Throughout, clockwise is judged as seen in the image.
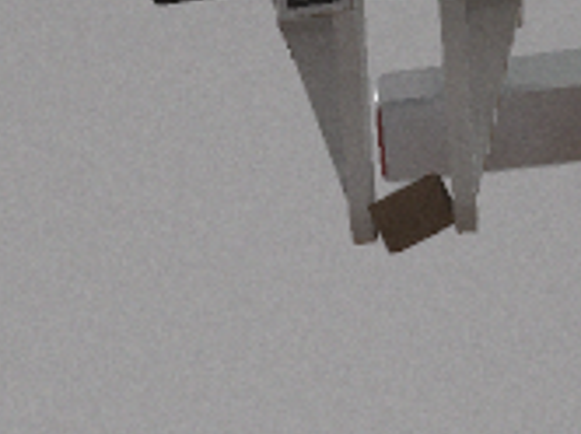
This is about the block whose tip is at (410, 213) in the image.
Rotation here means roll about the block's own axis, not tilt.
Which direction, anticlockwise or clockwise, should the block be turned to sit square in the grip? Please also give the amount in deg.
Clockwise, 21°
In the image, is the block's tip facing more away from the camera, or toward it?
Toward
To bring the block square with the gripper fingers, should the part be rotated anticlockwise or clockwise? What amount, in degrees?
Clockwise, 21°
